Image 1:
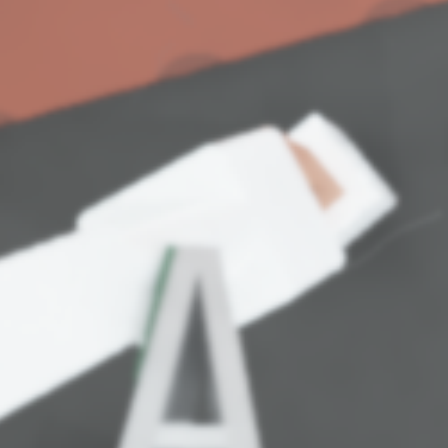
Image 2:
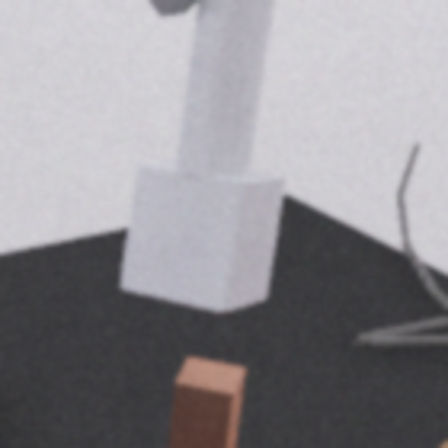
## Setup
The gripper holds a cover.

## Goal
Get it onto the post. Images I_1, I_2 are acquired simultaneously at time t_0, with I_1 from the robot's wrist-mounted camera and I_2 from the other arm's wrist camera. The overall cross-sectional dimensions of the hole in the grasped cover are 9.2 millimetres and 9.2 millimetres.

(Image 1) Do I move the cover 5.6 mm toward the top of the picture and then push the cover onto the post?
No. Tilt the cover's back end 10° right and 9° toward the top of the picture, pivoting on its leading end. Turn it 12° counterclockwise, as seen from its back end. Then make that move, and slide it straight on.
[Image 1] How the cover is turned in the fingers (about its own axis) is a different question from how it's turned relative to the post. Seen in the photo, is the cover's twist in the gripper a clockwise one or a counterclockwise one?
It's a counterclockwise twist.
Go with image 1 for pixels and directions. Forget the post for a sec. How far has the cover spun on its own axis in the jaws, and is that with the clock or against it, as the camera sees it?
31 degrees against the clock
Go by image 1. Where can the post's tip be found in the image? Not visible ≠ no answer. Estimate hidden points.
[260, 179]
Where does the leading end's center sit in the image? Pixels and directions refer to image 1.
[246, 227]
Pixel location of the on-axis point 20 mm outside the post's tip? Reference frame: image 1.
[232, 173]
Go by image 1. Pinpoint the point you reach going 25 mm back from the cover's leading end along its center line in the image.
[157, 268]
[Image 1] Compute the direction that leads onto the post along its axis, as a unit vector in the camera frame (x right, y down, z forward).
[0.01, 0.11, 0.99]
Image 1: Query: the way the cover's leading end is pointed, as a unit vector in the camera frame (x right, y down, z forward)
[0.19, -0.05, 0.98]
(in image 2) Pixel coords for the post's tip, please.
[210, 375]
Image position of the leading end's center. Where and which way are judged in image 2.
[193, 294]
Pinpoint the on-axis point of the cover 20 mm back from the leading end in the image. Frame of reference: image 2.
[214, 157]
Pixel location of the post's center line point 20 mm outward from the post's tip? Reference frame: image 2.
[225, 249]
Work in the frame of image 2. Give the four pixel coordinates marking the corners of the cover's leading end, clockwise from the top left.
[117, 289], [166, 276], [268, 299], [224, 314]
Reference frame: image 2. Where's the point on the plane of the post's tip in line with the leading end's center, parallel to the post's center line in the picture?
[186, 359]
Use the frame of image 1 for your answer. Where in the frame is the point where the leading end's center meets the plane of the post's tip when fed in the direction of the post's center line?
[260, 228]
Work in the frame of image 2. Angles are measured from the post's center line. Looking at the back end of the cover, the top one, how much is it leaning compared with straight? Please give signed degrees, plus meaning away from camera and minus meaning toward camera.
+14°
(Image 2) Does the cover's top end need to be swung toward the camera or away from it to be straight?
The top end needs to be swung toward the camera.
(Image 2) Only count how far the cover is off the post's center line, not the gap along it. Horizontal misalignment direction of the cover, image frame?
left
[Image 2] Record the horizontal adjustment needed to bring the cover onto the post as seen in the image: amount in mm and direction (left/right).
3.7 mm right
